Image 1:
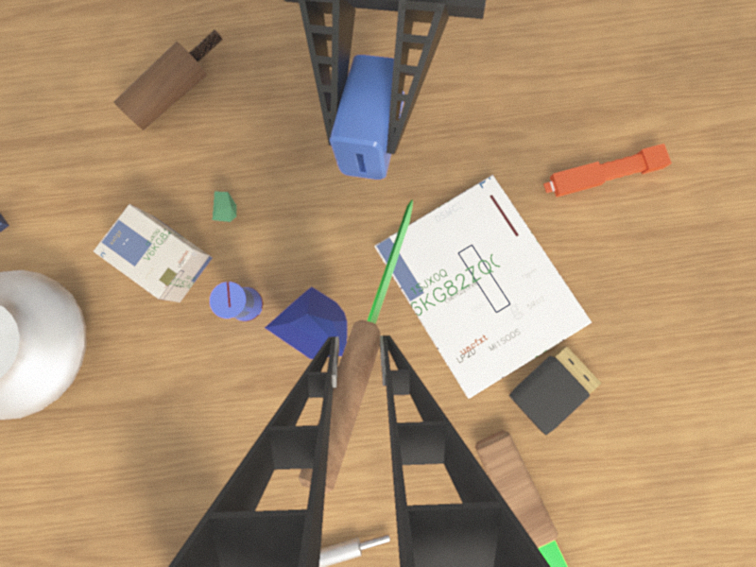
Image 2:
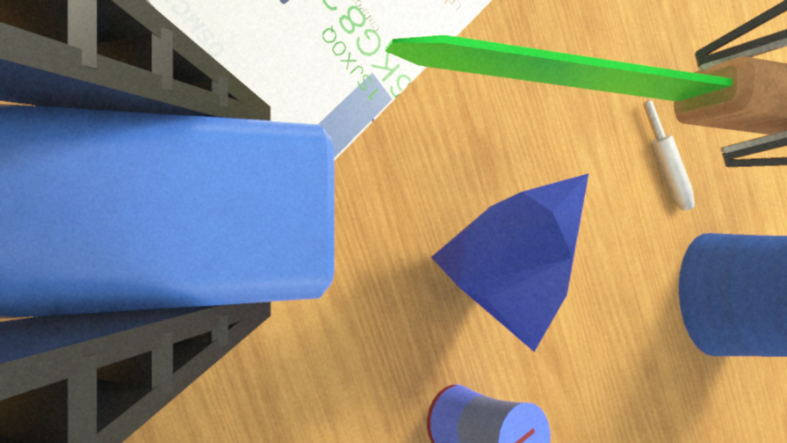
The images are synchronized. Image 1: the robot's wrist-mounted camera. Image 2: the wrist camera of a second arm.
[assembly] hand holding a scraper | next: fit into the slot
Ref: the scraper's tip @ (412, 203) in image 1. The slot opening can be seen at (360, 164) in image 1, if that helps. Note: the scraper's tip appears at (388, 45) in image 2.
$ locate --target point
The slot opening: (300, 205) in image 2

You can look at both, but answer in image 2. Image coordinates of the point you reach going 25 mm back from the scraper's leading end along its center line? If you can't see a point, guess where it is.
(515, 63)
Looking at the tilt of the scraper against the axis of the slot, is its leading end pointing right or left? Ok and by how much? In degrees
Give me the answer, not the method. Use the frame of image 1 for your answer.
6° right
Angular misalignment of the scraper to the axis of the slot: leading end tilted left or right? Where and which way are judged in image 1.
right
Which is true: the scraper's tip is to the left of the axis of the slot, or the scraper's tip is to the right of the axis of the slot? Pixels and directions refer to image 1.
right
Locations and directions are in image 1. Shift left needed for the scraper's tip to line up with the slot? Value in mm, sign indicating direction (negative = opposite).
28.8
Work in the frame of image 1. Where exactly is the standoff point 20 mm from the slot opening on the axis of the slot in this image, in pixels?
(351, 199)
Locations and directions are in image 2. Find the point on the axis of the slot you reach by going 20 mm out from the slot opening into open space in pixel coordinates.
(406, 206)
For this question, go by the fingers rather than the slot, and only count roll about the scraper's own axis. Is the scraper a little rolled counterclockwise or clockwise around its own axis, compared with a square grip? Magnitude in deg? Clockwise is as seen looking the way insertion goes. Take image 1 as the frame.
3° counterclockwise
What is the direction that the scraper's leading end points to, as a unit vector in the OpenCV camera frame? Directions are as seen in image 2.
[-0.97, -0.07, -0.24]
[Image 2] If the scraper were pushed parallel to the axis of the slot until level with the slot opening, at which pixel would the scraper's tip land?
(299, 33)
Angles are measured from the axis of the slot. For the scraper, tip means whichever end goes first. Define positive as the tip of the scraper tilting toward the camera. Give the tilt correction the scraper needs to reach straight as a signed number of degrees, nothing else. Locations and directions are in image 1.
10
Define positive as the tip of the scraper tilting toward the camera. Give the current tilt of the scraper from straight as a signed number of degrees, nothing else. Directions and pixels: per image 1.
-10
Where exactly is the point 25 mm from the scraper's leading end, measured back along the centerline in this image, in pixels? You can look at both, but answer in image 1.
(397, 245)
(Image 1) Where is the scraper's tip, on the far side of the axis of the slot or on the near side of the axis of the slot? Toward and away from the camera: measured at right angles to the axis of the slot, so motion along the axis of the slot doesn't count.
near side
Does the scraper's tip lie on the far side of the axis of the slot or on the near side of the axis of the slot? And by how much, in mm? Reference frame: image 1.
4.8 mm to the near side
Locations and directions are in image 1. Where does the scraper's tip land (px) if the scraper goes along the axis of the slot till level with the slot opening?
(418, 173)
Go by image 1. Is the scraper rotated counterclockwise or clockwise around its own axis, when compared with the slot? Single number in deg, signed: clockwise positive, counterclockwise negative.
1
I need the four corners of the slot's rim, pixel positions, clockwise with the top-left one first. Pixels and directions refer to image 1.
(355, 153), (362, 154), (366, 173), (359, 172)
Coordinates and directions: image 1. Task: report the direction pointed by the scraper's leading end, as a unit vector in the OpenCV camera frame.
[0.30, -0.85, 0.43]
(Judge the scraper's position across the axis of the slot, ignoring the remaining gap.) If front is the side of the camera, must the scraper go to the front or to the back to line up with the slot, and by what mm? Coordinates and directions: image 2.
To the front, 5.2 mm.
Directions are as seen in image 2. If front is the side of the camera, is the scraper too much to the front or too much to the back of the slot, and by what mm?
Too much to the back, 5.2 mm.
